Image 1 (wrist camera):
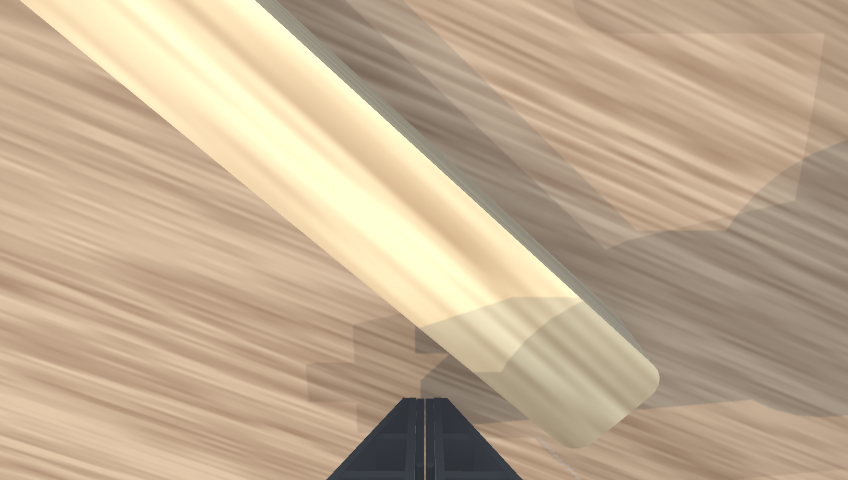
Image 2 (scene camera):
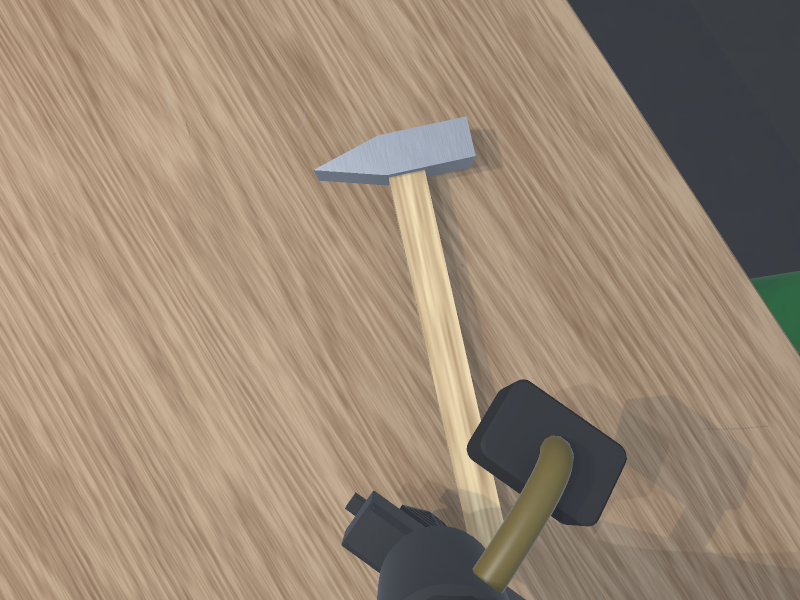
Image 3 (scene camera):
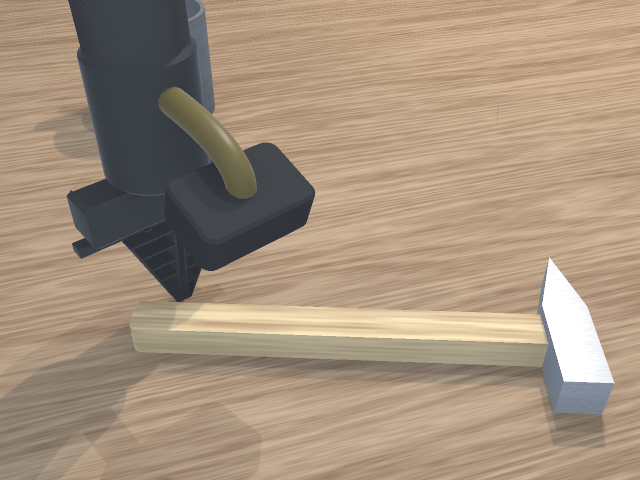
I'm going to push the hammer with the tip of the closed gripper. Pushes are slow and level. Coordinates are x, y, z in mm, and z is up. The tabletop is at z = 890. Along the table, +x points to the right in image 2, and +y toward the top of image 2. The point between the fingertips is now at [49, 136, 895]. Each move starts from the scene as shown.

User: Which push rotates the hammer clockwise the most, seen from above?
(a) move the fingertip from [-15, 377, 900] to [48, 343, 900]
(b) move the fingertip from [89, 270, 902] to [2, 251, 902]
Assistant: (b)
